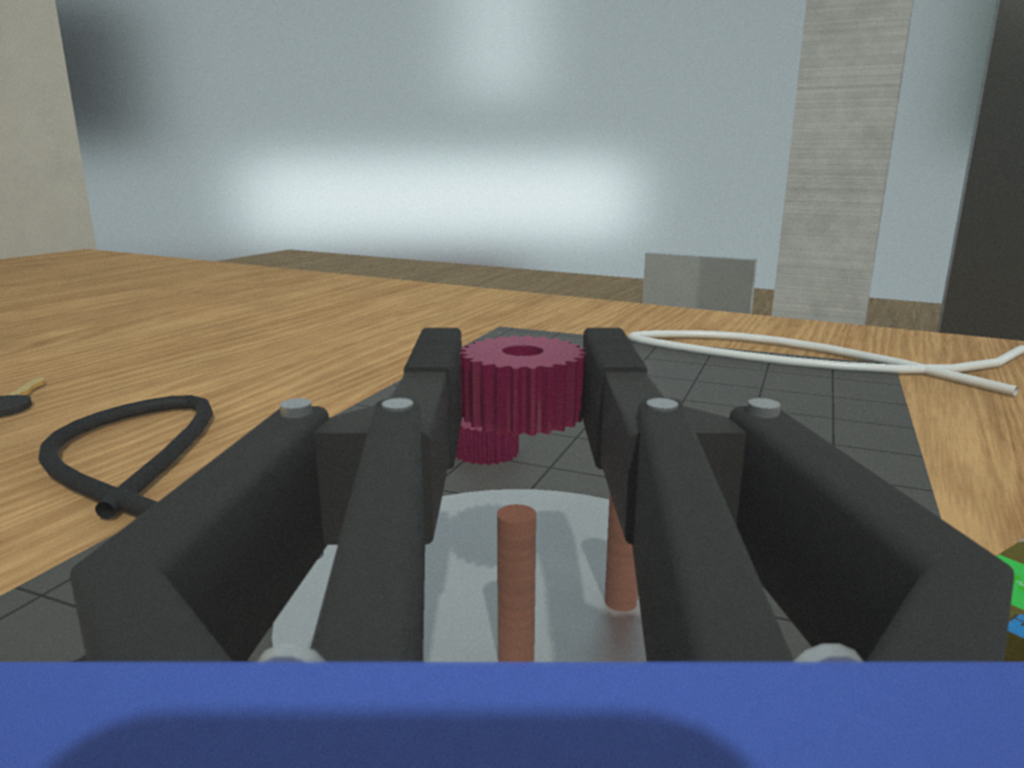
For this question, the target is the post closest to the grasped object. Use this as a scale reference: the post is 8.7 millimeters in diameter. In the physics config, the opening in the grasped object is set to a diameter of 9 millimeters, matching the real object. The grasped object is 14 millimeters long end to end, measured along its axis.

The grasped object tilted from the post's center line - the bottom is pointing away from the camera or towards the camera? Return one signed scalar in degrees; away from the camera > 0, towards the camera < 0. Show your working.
Bottom at (522, 413)
10 mm back along its center line: (522, 370)
If it were straight, that would be at (522, 370)
The difference has a component of 0.0 px towards the camera
At about 1.32 px/mm, that's 0.0 / 1.32 = 0.0 mm
Its rear end leans asin(0.0 / 10) = 0° that way
So: 0
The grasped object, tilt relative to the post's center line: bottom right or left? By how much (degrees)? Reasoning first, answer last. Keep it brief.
Bottom at (522, 413)
10 mm back along its center line: (522, 370)
If it were straight, that would be at (522, 370)
The difference has a component of 0.0 px left
At about 4.61 px/mm, that's 0.0 / 4.61 = 0.0 mm
Its rear end leans asin(0.0 / 10) = 0° that way
So: 0 deg
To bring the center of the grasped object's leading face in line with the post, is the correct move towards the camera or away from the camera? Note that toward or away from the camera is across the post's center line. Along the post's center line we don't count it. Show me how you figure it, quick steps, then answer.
Bottom at (522, 413), post at (516, 513)
Gap along the axis ≈ 20.2 mm
Pushed straight on, it lands at (521, 496)
Its miss has a component of 17.2 px away from the camera
Scale that way ≈ 2.05 px/mm
Offset = 17.2 / 2.05 = 8.4 mm
So: Towards
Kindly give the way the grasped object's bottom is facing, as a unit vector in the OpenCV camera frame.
[0.00, 0.95, 0.30]
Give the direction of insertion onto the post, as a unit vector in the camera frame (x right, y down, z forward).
[0.00, 0.95, 0.30]
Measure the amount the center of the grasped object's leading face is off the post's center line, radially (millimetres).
8.4
